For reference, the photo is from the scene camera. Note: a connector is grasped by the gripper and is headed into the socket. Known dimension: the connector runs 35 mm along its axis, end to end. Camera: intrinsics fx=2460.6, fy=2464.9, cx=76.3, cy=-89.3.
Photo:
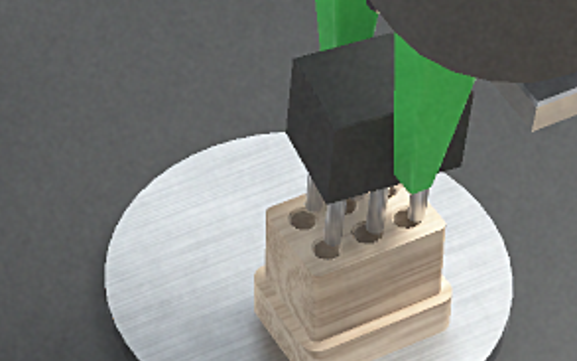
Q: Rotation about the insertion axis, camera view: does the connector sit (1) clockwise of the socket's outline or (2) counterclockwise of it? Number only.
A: 1

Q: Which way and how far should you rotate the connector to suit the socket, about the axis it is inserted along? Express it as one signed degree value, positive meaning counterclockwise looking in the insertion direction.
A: +6°

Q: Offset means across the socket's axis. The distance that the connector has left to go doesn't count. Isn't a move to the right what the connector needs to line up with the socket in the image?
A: No

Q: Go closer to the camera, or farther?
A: Closer.

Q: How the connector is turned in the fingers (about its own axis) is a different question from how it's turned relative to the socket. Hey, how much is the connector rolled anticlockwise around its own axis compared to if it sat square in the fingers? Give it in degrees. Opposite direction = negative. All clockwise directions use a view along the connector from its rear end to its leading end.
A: -6

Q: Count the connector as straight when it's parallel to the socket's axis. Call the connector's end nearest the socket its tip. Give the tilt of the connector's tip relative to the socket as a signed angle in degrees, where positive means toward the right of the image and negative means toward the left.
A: -3°

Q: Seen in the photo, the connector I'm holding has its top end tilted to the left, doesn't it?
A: No

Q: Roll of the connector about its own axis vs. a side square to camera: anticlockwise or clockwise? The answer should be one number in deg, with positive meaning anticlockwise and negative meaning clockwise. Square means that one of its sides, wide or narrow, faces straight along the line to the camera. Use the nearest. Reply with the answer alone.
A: +31

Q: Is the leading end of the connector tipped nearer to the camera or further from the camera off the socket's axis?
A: further
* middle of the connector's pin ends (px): [364, 210]
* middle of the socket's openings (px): [355, 217]
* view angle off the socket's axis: 45°
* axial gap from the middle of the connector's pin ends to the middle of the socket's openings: 0.8 mm
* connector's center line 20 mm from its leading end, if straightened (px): [368, 126]
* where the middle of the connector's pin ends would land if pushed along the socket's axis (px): [364, 213]
